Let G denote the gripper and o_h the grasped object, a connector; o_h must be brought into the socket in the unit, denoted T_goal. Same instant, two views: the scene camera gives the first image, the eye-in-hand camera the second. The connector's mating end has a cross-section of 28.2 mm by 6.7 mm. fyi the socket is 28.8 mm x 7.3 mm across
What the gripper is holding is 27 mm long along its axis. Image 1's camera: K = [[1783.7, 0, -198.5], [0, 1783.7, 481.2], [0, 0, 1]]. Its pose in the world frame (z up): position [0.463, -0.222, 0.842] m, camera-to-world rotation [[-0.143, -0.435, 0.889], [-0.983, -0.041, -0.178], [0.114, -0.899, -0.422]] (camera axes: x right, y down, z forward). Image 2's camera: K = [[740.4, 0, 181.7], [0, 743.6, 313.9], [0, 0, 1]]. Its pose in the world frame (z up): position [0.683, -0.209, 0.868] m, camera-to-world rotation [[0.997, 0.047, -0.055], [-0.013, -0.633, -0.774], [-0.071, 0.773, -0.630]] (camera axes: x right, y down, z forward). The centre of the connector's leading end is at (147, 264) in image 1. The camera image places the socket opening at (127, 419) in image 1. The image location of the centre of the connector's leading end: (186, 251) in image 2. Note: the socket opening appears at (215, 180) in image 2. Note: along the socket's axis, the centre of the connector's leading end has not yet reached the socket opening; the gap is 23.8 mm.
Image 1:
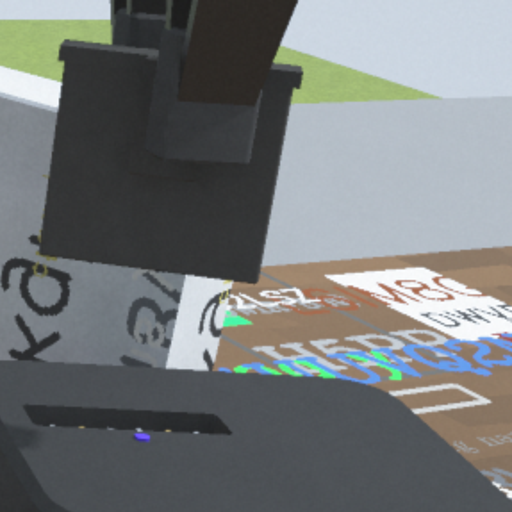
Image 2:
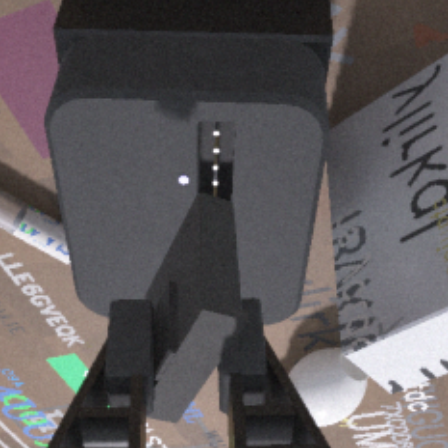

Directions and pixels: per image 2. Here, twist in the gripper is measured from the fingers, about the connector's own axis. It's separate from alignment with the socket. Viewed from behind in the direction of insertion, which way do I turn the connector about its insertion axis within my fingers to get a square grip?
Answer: Anticlockwise
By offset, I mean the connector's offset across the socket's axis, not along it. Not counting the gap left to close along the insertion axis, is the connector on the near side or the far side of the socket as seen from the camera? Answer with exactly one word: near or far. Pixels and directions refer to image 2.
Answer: near
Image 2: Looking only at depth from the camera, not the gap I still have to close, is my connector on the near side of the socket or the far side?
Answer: It's on the near side.
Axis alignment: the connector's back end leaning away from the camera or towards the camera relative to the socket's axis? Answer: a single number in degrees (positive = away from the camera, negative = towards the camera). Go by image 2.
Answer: -1
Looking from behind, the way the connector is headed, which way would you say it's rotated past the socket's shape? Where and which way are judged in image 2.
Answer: Clockwise.
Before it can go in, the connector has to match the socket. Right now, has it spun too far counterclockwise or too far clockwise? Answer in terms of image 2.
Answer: clockwise
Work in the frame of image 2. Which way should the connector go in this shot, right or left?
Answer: It should go right.
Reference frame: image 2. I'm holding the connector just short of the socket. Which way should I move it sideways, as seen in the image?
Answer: Right.
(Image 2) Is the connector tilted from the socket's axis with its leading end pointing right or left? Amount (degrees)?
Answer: 5° left
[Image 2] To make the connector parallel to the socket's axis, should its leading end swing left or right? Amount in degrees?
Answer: 5° right
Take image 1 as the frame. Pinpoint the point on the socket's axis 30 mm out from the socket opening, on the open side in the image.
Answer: (170, 210)
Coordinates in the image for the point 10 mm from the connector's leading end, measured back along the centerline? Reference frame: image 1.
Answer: (159, 188)
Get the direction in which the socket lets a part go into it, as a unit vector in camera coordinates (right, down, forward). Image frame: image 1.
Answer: [-0.11, 0.90, 0.42]
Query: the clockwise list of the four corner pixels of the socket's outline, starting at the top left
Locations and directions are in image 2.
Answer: (197, 120), (235, 122), (230, 231), (197, 230)
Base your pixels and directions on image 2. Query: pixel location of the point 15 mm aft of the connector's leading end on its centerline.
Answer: (187, 315)
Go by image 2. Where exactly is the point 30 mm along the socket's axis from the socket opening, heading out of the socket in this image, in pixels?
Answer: (207, 290)
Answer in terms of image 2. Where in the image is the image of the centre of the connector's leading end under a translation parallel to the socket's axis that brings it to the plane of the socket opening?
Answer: (194, 166)
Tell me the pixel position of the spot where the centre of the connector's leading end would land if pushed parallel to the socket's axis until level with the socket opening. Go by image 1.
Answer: (113, 431)
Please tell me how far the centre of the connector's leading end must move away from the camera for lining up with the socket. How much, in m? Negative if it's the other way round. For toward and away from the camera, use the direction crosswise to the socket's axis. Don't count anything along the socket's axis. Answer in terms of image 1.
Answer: +0.0052
